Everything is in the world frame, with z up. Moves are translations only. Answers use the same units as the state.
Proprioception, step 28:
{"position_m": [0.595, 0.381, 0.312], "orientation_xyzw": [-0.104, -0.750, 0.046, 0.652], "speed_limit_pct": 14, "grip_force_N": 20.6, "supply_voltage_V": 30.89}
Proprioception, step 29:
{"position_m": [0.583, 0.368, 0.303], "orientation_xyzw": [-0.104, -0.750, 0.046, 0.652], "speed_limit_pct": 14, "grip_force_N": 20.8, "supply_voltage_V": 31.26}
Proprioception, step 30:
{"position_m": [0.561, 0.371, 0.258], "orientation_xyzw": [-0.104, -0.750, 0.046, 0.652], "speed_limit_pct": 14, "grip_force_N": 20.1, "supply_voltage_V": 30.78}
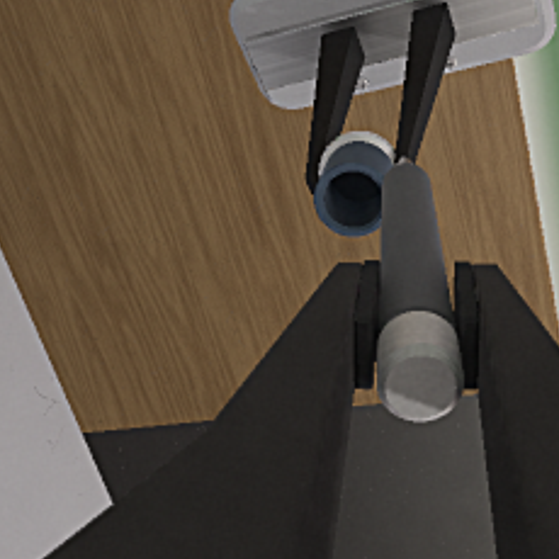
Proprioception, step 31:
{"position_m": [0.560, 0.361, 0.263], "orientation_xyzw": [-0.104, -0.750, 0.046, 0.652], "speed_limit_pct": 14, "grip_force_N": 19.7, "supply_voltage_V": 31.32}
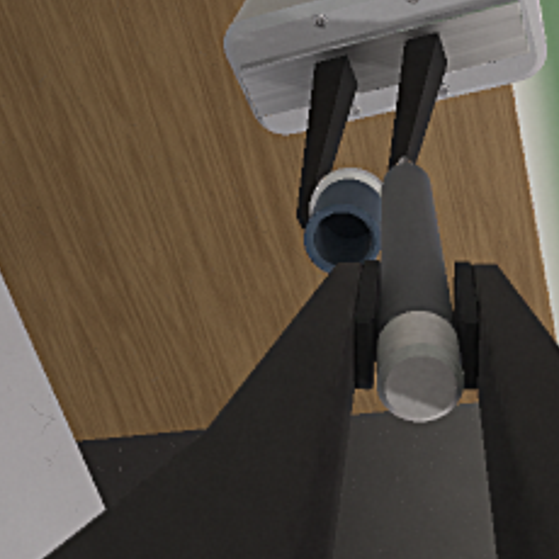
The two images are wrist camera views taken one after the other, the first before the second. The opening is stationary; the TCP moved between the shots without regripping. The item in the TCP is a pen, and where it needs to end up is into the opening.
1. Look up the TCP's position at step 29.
[0.583, 0.368, 0.303]
